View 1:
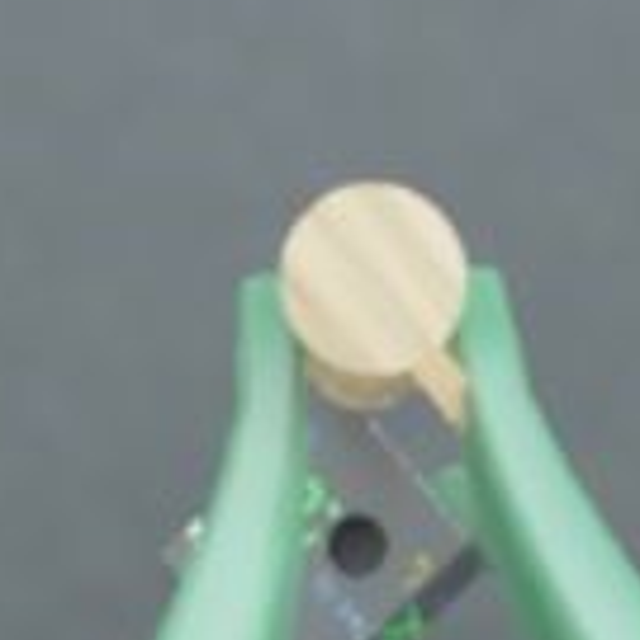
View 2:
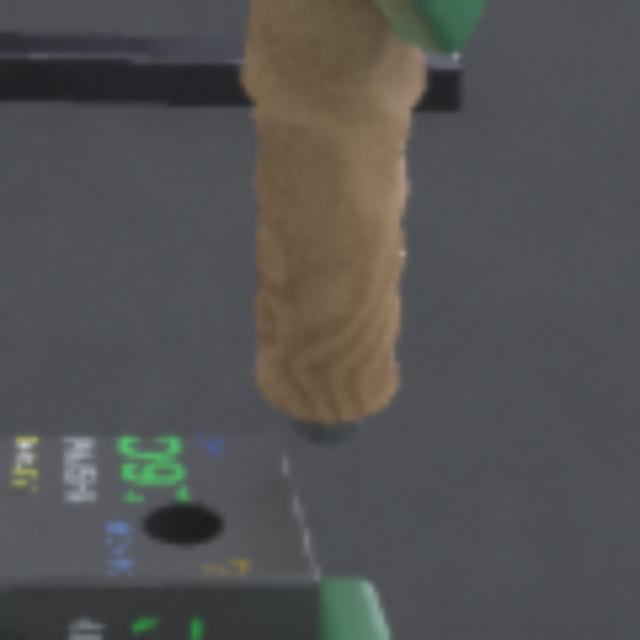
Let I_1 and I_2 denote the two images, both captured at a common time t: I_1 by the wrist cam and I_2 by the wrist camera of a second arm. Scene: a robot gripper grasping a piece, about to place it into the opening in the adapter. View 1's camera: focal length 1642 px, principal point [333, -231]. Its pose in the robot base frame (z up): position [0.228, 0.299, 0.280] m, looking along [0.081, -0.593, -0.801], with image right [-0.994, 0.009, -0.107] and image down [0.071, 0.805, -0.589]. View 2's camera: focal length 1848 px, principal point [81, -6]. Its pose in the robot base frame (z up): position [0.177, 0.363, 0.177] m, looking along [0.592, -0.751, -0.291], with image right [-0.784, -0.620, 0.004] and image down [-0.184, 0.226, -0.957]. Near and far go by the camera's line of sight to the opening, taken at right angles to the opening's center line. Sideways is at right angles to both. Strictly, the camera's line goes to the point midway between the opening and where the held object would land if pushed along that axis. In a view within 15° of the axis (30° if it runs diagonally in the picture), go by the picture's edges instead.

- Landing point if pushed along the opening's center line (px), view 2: [324, 430]
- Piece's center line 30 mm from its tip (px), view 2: [332, 114]
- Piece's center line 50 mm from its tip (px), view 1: [369, 304]
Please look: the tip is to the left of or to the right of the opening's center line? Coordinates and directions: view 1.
Right
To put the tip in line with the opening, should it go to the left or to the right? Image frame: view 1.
Left
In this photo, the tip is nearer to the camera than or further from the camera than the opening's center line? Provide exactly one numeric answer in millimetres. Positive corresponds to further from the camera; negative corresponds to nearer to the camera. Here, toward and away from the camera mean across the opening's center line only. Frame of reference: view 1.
17
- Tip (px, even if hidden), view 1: [362, 357]
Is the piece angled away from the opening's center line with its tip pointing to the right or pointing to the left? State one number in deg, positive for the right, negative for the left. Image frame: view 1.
-1
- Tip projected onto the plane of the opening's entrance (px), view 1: [363, 359]
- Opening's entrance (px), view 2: [182, 522]
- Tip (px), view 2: [324, 421]
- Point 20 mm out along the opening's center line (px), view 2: [186, 273]
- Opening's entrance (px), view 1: [356, 544]
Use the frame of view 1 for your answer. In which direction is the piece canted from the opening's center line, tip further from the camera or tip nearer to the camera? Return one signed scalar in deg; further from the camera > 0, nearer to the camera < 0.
15
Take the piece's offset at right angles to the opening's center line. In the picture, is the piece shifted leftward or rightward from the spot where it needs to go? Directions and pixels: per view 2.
It's shifted rightward.
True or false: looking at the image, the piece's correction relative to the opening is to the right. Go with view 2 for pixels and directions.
False
